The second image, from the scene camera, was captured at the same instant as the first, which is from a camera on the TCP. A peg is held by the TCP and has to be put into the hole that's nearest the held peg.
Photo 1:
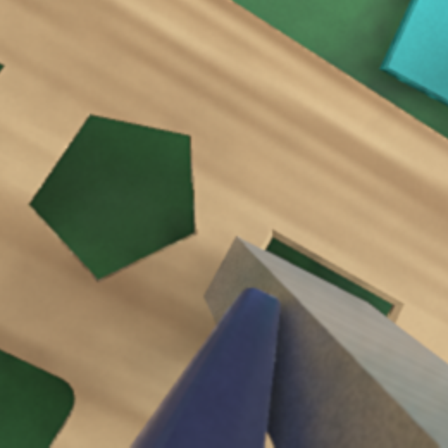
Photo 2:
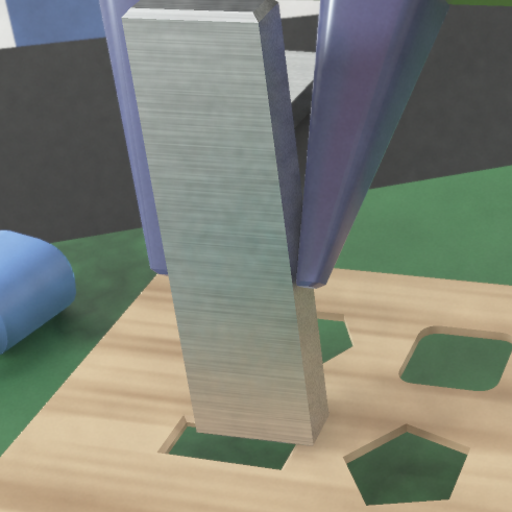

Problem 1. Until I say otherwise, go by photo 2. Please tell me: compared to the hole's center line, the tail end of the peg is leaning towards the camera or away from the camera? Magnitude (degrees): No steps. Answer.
0.4° away
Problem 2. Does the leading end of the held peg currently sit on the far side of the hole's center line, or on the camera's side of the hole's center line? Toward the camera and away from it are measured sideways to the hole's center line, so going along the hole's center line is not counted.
camera's side
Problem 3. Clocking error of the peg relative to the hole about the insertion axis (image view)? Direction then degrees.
CCW 1.9 deg
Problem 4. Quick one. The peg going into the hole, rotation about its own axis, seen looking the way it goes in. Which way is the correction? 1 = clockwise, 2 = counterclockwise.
1
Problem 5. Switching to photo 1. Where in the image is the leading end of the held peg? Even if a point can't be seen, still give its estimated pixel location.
(286, 297)
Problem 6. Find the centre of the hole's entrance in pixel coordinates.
(321, 302)
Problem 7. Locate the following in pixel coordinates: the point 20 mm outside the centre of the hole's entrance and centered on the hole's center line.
(364, 340)
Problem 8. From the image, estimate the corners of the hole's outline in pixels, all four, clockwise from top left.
(273, 237), (397, 306), (367, 366), (239, 298)
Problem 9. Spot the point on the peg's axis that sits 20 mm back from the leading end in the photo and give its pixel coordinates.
(323, 337)
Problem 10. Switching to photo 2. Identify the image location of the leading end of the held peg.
(263, 428)
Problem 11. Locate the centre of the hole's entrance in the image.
(231, 441)
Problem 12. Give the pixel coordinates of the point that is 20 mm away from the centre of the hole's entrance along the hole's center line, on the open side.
(216, 353)
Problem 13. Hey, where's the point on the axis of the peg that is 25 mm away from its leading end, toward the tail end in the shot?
(246, 315)
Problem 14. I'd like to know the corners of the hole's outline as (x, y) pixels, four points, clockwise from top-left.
(186, 418), (299, 433), (280, 466), (163, 450)
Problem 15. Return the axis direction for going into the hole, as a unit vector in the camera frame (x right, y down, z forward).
[0.06, 0.87, 0.50]
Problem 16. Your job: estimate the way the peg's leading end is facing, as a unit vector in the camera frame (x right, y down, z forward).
[0.06, 0.87, 0.49]
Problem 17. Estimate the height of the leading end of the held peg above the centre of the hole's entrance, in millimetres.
2.9
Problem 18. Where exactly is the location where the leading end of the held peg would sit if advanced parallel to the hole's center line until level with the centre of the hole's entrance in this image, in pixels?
(265, 441)
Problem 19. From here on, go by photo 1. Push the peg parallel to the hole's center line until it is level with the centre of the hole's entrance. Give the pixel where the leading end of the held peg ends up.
(282, 292)
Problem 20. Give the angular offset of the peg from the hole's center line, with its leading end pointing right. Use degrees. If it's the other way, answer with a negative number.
+0.4
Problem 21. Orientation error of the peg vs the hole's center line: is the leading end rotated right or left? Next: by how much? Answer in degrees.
0.4° right
